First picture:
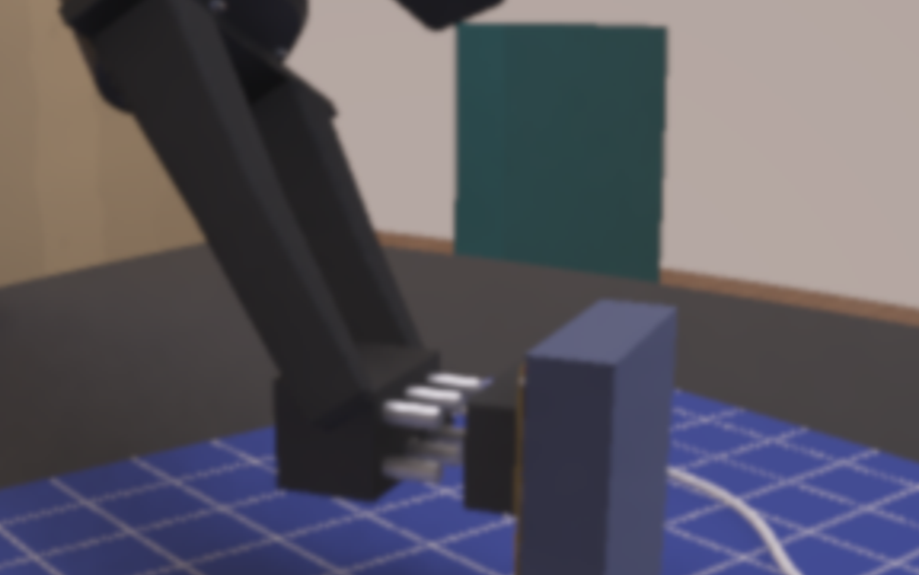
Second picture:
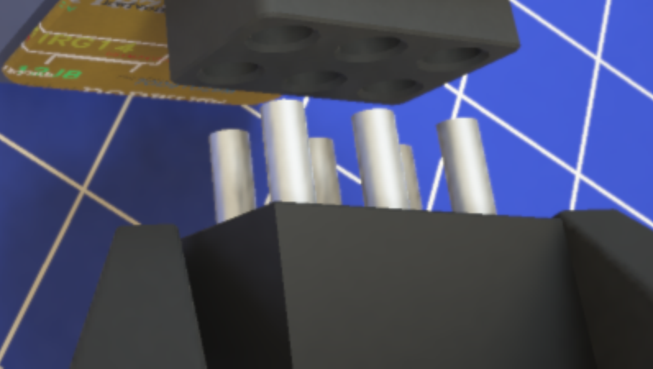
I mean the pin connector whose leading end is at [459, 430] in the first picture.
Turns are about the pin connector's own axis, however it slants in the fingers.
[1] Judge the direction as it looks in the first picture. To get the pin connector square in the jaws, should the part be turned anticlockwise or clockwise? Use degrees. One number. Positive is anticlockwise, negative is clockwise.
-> -23
